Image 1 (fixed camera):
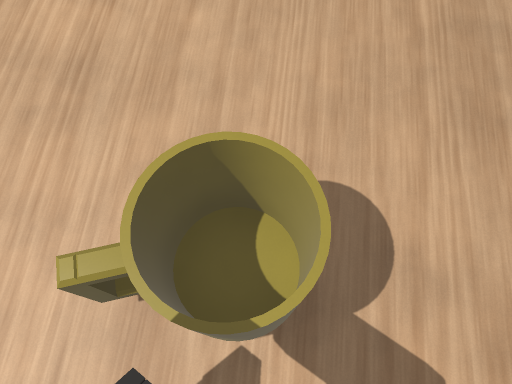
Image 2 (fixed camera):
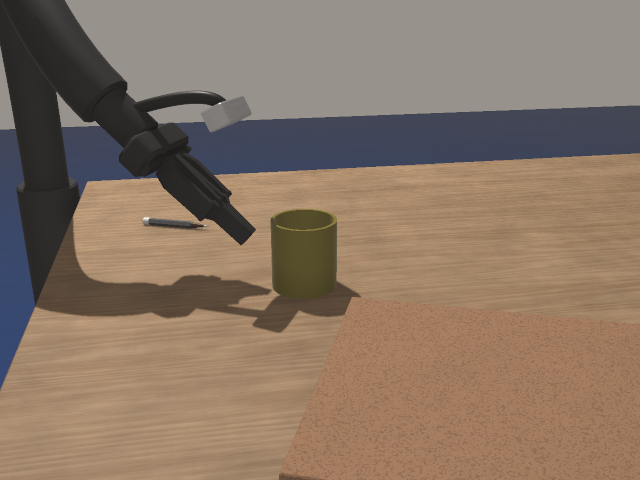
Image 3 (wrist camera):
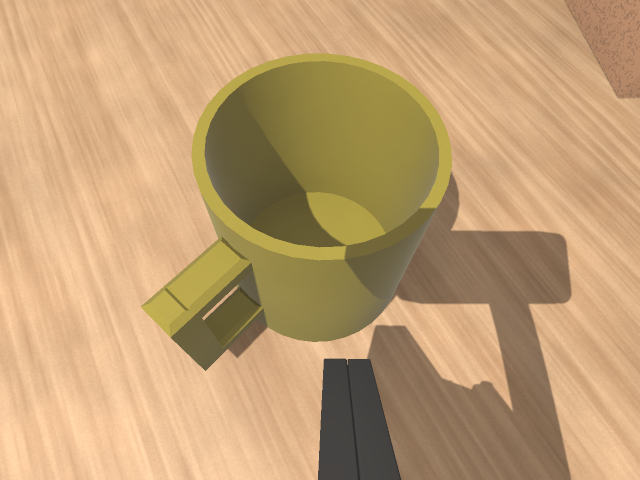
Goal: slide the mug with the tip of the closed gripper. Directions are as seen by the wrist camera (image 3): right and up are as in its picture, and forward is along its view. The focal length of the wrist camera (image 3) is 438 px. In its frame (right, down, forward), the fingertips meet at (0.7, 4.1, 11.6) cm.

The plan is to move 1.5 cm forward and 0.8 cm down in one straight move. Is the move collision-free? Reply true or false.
true
